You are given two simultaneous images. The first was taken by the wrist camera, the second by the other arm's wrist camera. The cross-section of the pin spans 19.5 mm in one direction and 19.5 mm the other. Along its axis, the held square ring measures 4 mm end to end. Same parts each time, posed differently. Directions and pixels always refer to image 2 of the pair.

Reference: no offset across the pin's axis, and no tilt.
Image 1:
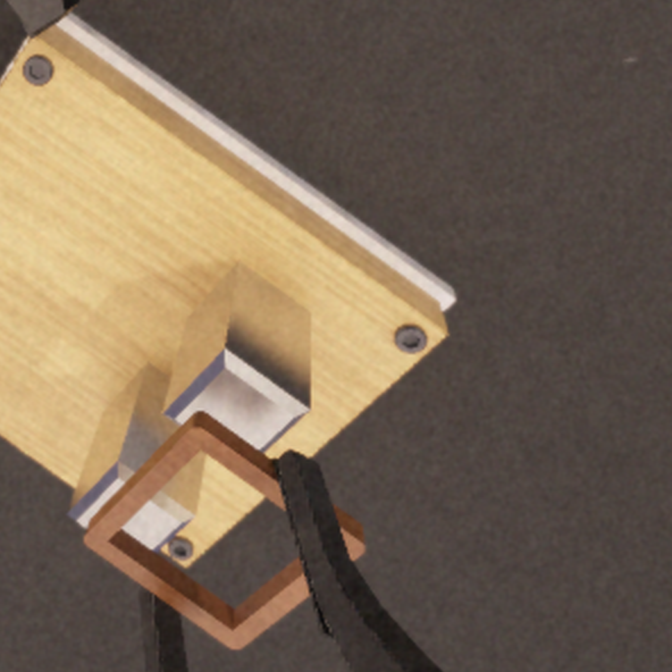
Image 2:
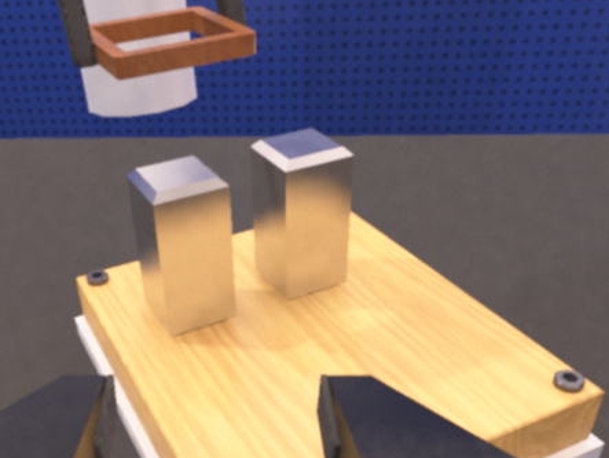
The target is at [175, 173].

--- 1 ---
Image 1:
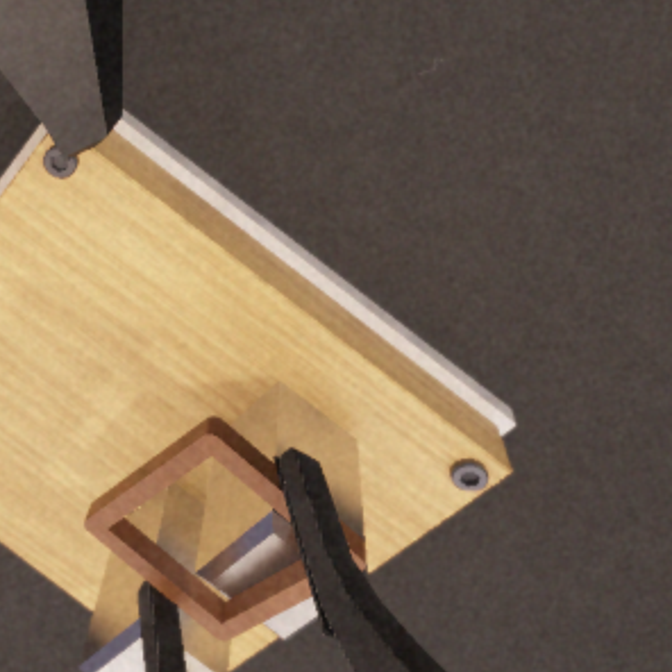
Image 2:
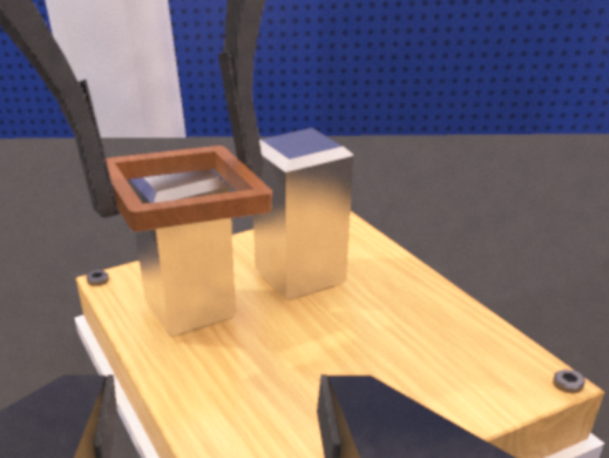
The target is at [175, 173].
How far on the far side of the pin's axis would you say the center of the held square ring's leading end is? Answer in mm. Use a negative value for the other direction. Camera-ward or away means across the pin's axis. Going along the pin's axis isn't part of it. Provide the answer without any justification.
-15.9

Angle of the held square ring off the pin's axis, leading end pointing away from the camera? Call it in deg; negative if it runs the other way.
-2.0

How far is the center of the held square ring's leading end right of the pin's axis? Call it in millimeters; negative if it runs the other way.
0.9

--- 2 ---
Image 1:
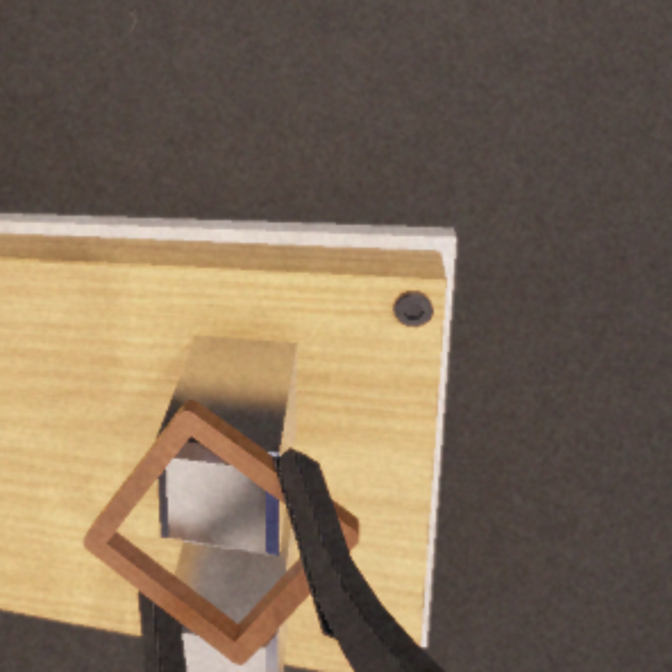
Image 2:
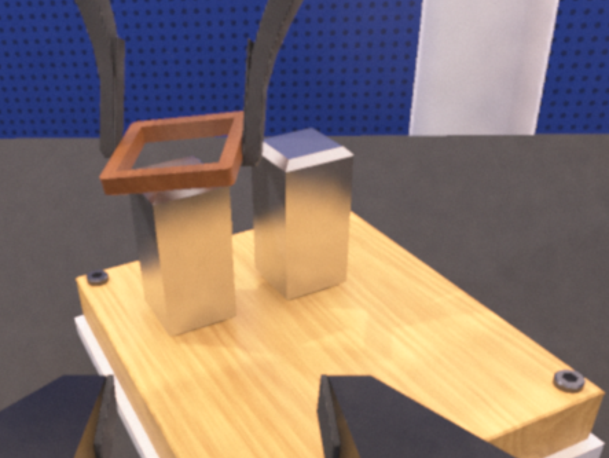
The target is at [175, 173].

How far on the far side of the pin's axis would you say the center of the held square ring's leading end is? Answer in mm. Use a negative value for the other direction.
1.3

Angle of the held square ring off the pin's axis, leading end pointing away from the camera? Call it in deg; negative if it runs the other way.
1.9

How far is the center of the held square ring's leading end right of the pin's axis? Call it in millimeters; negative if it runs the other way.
1.5

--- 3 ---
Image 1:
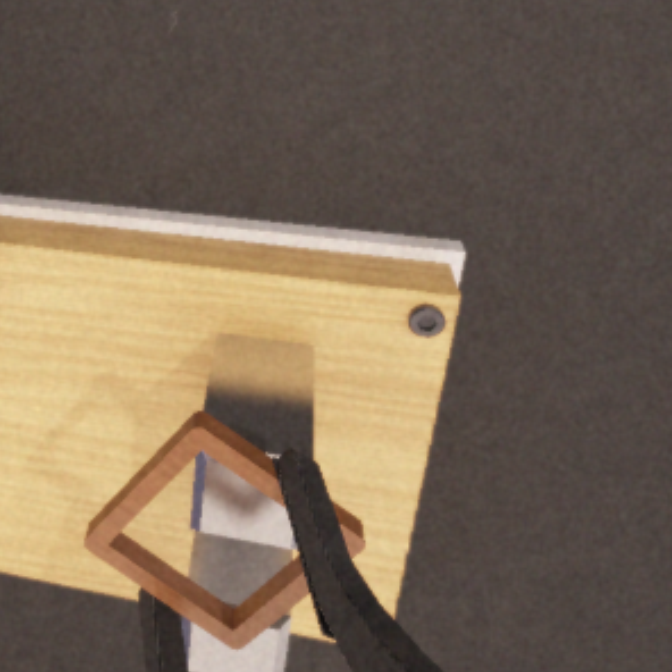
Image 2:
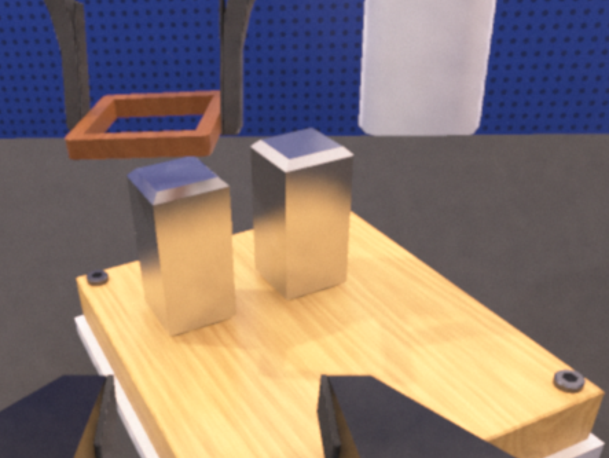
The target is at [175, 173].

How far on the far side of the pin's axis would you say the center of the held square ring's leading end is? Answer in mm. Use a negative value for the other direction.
-5.9

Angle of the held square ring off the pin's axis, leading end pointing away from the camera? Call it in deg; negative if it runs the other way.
-2.0

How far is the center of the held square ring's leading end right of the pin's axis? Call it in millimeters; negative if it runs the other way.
-4.0

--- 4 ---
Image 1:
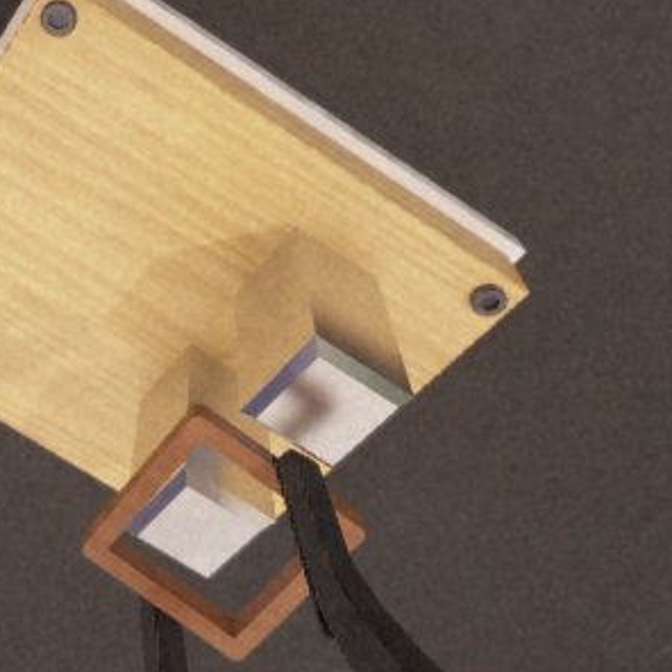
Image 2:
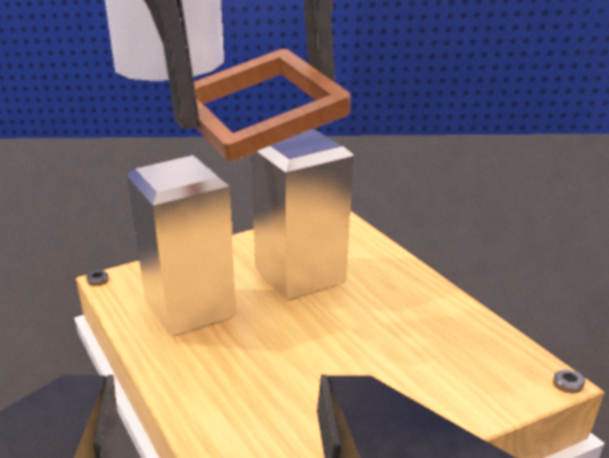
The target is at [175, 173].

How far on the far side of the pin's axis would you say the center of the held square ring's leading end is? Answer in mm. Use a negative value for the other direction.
2.0

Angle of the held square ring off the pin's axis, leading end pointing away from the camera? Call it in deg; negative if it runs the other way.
9.5

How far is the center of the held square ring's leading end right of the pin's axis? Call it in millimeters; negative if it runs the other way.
21.1

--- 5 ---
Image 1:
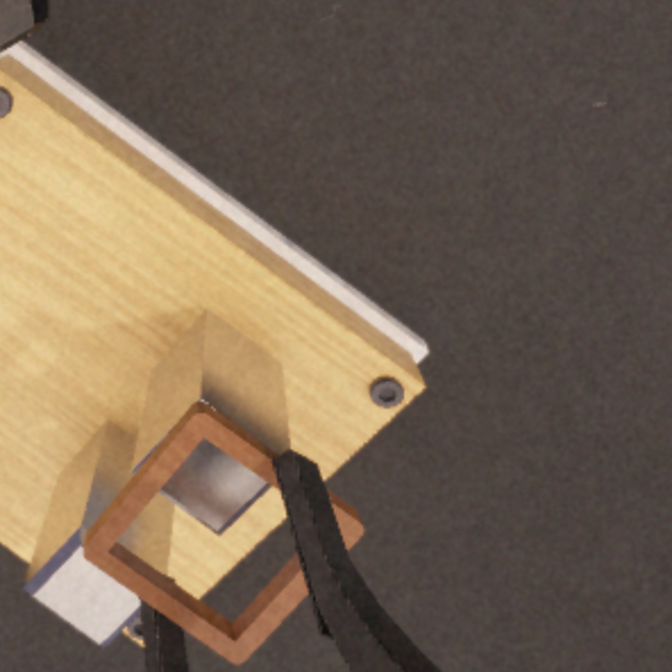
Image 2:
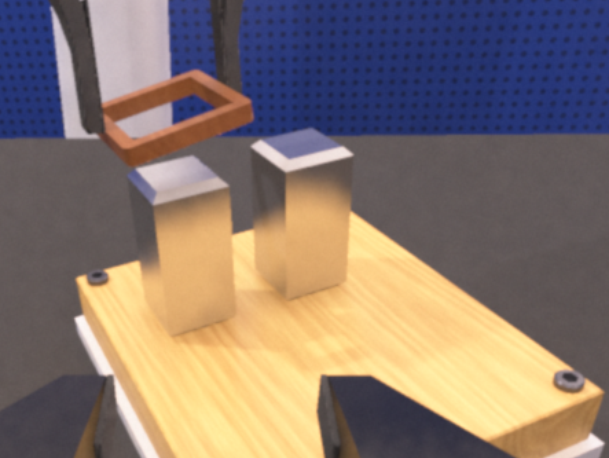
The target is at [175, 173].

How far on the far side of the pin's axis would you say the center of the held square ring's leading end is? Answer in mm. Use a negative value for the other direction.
1.9

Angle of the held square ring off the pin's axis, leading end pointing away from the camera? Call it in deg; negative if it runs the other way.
2.3

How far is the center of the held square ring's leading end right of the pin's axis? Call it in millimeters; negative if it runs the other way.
-0.6
